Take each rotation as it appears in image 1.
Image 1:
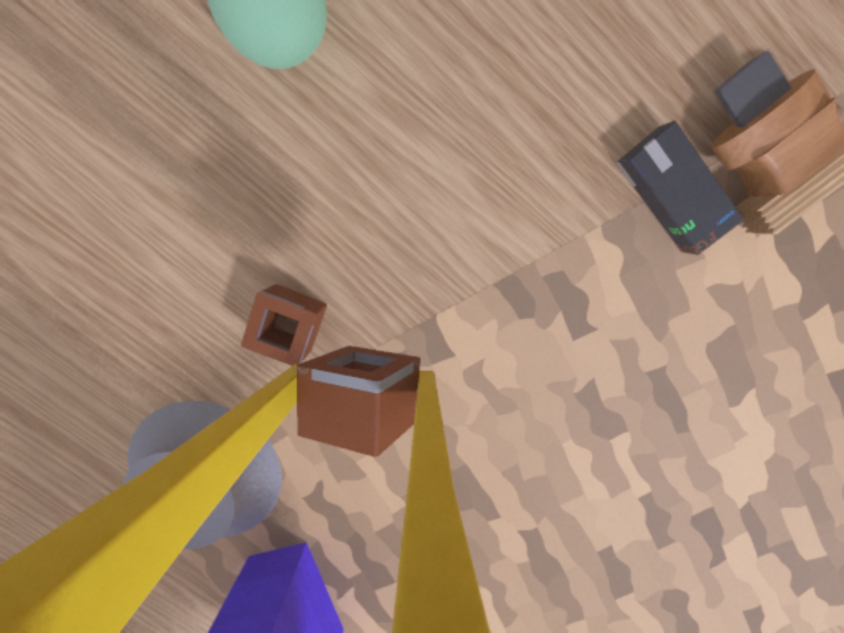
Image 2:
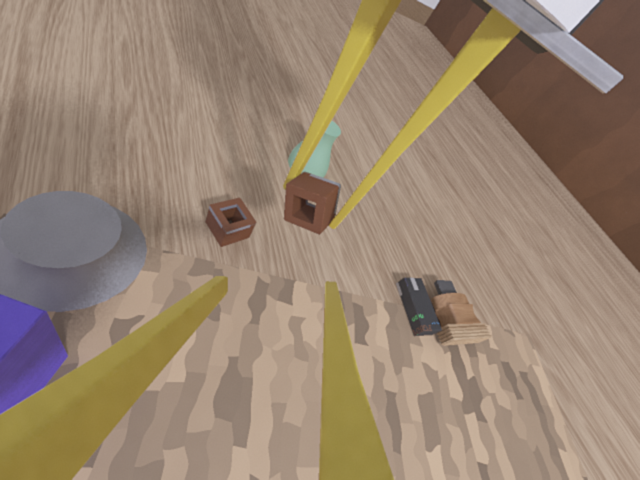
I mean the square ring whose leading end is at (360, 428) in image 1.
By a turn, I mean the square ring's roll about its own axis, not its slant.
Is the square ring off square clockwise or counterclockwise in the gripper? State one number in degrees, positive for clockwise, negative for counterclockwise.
22
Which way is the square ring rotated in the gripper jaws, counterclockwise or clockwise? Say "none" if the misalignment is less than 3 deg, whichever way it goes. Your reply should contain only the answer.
Clockwise
